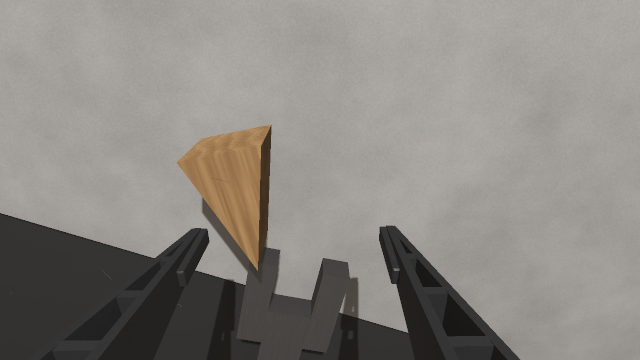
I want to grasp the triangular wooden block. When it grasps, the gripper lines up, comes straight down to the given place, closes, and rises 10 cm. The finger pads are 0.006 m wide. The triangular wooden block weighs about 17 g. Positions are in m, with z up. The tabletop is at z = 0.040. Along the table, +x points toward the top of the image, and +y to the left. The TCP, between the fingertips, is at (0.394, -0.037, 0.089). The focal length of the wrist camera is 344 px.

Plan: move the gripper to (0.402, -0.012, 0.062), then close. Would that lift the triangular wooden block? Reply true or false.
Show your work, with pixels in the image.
Open fingertips: (164, 182) and (310, 180)
Their height above the table: 0.022 m
Way in: clear.
The fingers overlap it by 0.009 m from their tips.
Width at the pads: 0.025 m
Once gripped, the pads press on it about 15° from head-on.
Weight: about 17 g
Center of mass: (241, 181), 0.004 m horizontally from the middle of where it's gripped
The pads can hold that.
Answer: true

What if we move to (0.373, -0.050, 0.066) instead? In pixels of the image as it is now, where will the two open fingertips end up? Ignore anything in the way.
(258, 246) and (396, 244)

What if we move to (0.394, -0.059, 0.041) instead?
(282, 180) and (408, 179)
